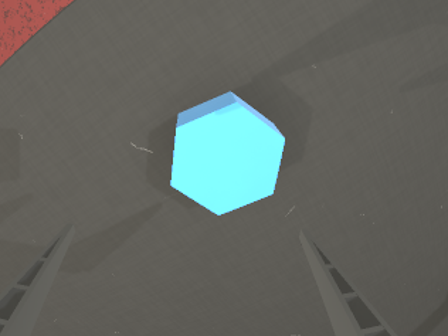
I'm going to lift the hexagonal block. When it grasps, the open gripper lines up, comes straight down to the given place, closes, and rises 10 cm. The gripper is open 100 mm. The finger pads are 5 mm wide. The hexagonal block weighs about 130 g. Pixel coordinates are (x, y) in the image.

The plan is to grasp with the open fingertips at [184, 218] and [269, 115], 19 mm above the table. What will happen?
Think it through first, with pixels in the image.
Way in: clear.
The fingers overlap it by 15 mm from their tips.
Width at the pads: 70 mm
Once gripped, the pads press on it head-on.
Weight: about 130 g
Center of mass: [225, 153], 8 mm horizontally from the middle of where it's gripped
The pads can hold that.
Answer: It's held firmly, and lifts cleanly.
